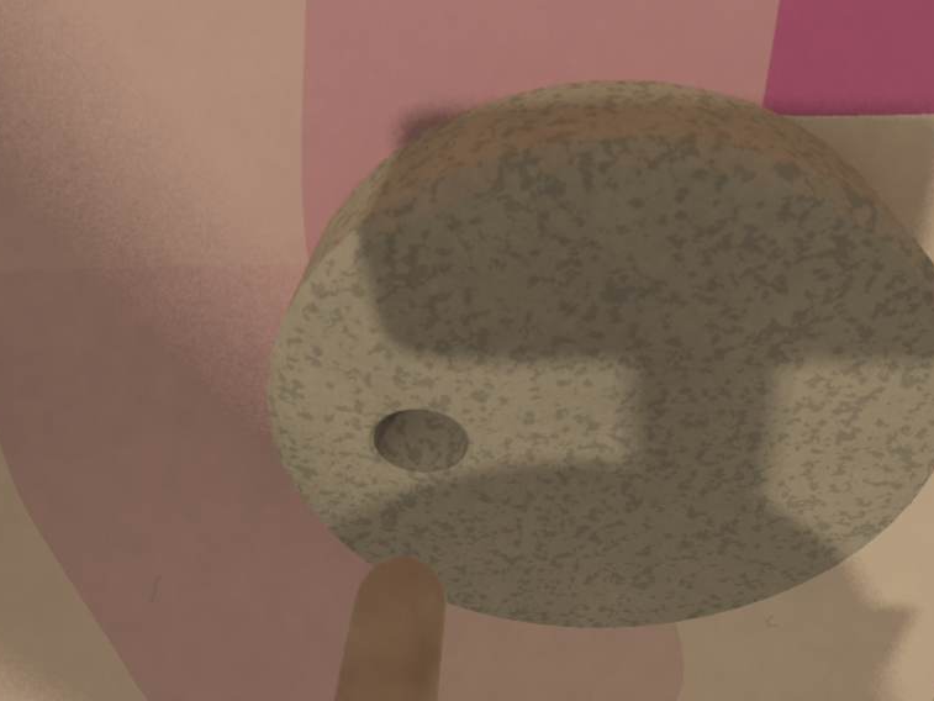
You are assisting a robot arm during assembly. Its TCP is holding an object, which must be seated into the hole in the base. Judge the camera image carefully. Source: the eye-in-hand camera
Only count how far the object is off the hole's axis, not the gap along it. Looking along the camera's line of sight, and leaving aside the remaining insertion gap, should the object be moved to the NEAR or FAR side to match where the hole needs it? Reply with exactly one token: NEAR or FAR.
FAR
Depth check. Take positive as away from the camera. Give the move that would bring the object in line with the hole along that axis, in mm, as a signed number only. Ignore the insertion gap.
+1
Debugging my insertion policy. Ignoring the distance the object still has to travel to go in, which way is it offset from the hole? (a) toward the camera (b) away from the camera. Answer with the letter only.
a
